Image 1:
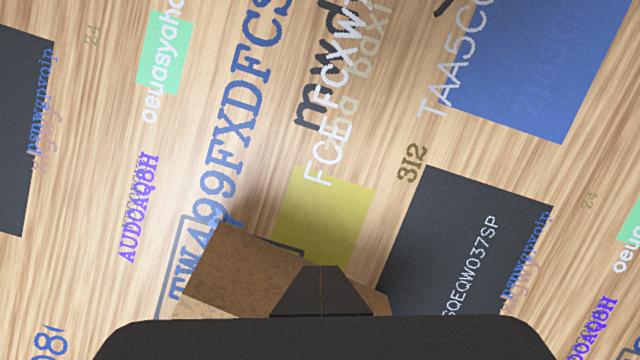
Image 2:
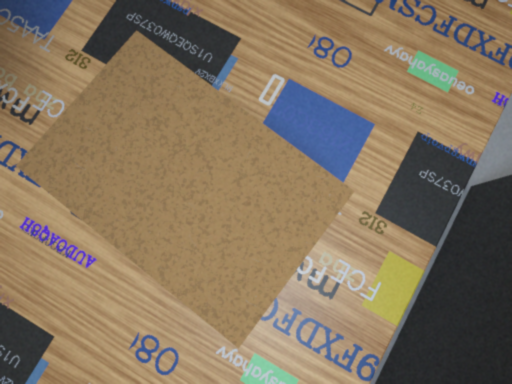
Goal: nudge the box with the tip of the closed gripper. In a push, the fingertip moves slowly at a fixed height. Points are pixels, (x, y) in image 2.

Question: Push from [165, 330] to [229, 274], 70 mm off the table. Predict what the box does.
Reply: It slides, and turns counterclockwise by about 20° (seen from above).
